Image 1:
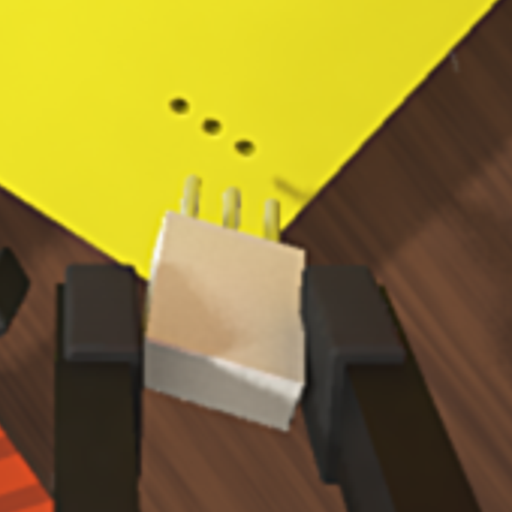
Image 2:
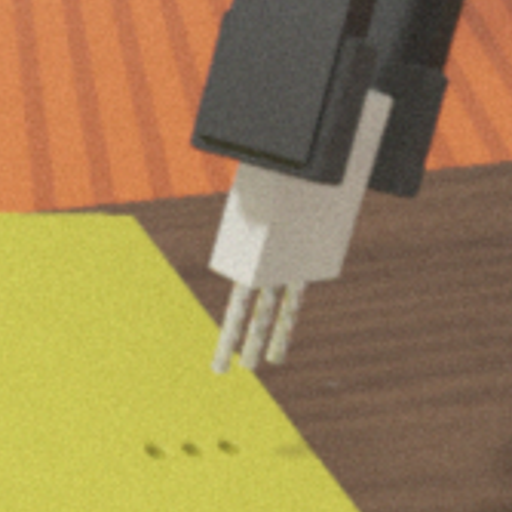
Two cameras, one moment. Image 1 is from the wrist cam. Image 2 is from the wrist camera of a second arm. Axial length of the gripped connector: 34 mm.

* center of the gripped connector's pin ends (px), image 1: (233, 193)
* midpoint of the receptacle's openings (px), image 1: (212, 128)
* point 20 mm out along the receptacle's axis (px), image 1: (177, 232)
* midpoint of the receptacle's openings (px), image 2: (193, 448)
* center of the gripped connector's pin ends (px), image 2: (247, 364)
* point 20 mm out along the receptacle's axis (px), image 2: (247, 310)
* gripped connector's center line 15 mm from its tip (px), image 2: (282, 245)
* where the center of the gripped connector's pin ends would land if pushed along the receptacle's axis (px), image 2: (219, 436)
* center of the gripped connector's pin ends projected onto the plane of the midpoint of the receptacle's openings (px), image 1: (249, 139)
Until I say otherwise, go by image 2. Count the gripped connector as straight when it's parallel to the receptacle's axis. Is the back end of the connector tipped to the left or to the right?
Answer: left
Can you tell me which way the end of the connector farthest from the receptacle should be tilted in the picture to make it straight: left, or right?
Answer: Right
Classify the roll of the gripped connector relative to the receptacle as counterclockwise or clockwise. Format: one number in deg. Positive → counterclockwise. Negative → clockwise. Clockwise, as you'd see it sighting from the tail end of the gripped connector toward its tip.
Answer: 16.7
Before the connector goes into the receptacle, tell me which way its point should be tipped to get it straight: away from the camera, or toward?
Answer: Away
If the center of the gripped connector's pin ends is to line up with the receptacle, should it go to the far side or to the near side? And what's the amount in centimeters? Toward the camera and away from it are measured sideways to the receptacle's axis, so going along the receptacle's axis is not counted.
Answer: 0.44 cm to the near side
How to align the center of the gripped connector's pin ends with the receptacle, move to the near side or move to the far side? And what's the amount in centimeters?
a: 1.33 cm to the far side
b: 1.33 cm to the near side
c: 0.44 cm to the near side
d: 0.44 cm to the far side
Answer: c
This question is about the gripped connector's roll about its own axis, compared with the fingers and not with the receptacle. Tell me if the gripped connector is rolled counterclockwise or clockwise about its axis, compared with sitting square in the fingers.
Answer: clockwise
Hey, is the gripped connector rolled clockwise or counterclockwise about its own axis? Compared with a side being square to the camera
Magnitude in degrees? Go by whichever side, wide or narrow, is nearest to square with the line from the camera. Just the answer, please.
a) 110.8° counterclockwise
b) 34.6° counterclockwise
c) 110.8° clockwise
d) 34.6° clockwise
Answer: d
